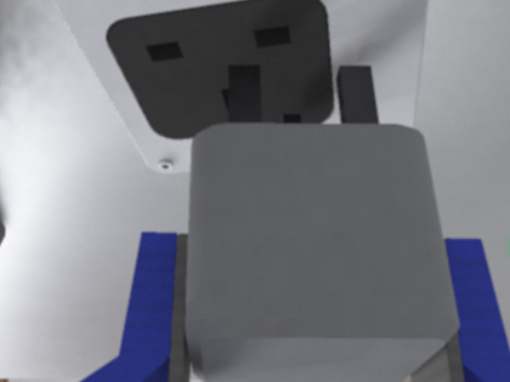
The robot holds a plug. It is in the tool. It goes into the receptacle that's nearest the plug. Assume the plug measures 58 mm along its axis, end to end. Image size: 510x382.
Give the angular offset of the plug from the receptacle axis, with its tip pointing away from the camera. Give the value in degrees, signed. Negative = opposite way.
0
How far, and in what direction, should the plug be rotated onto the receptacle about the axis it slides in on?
12 degrees counterclockwise
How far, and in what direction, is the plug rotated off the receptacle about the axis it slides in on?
12 degrees clockwise
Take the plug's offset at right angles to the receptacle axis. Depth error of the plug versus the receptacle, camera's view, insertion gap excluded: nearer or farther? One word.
farther
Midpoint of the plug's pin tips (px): [293, 102]
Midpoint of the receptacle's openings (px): [227, 78]
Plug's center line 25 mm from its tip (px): [299, 201]
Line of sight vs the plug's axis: 50 degrees
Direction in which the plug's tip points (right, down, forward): [0.00, -0.90, 0.44]
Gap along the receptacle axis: 2.7 mm
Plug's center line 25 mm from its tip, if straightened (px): [294, 201]
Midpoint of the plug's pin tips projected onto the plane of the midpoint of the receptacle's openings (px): [293, 92]
